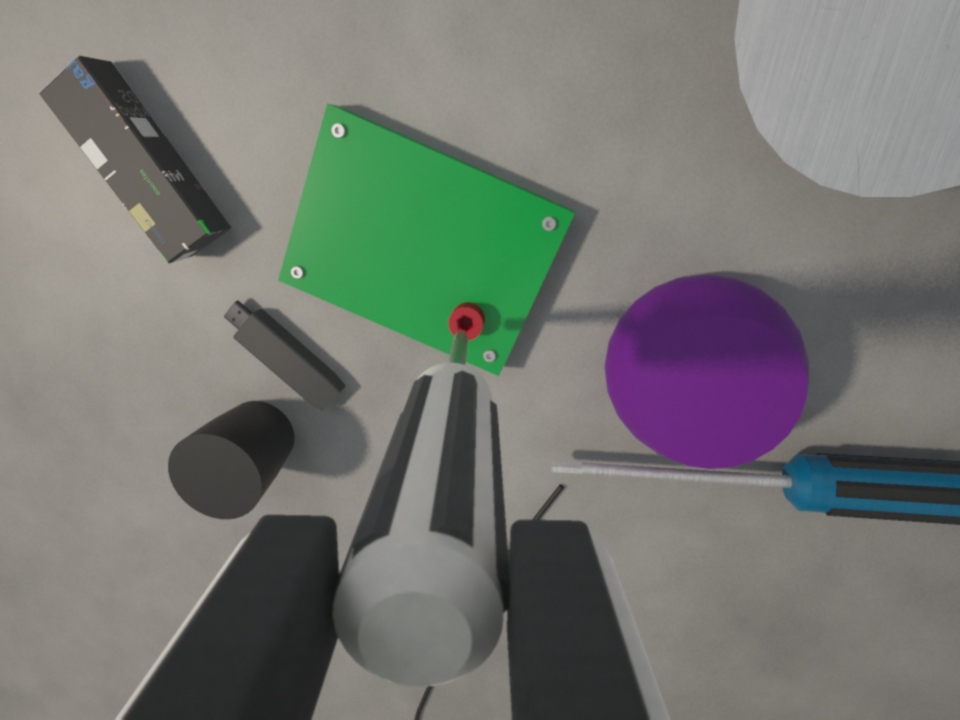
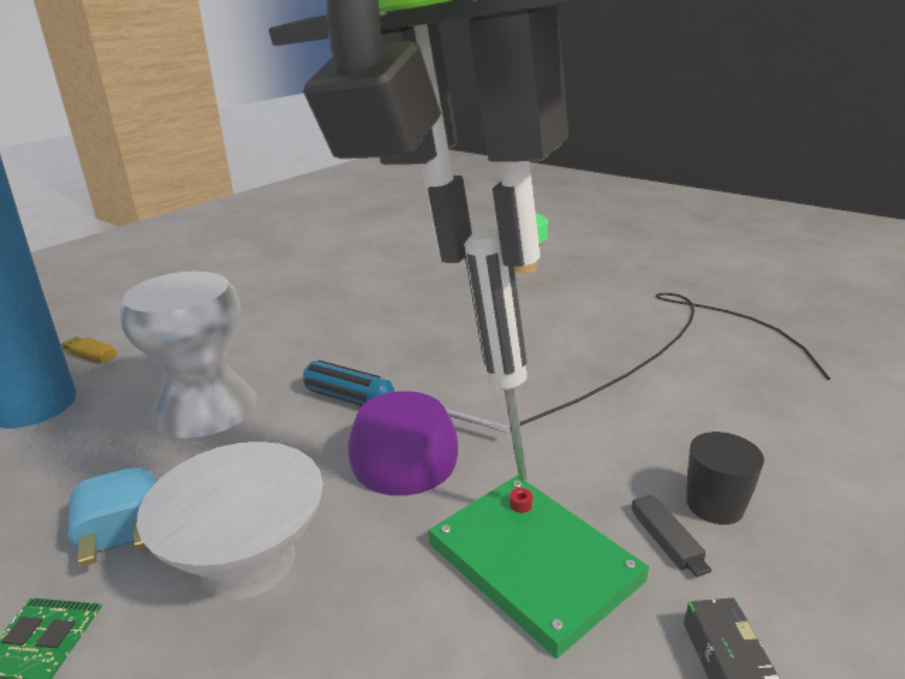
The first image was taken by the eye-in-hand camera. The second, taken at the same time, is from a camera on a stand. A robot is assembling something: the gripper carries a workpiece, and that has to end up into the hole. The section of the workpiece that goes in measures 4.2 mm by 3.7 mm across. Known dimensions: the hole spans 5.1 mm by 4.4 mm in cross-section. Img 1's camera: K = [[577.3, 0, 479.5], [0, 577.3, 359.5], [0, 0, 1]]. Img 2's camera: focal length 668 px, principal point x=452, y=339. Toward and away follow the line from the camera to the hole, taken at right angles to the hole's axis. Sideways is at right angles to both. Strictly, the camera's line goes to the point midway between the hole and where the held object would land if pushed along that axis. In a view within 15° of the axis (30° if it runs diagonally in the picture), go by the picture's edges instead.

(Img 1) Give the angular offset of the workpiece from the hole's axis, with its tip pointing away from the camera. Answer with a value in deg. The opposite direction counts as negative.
7
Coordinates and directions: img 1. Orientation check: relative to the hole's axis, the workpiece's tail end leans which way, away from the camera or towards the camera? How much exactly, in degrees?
7 degrees towards
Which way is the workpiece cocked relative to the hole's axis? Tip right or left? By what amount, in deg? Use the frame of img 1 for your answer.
4 degrees left
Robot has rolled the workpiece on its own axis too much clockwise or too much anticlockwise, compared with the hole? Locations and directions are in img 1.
anticlockwise
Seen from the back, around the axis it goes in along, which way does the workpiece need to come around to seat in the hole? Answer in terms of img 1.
Clockwise
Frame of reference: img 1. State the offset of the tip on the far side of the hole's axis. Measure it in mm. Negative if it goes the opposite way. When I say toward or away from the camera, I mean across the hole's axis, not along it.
1
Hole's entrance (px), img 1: x=465, y=324
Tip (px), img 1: x=460, y=337
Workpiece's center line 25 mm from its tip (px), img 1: x=457, y=360
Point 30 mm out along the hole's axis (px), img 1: x=448, y=358
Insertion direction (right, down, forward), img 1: [0.12, -0.35, 0.93]
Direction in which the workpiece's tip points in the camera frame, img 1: [0.00, -0.27, 0.96]
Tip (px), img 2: x=522, y=478
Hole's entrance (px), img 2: x=521, y=495
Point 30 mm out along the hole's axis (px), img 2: x=523, y=442
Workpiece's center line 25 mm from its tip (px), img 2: x=516, y=435
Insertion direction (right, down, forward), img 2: [0.02, 0.88, 0.48]
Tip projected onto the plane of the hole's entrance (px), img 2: x=522, y=493
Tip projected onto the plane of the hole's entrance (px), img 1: x=465, y=328
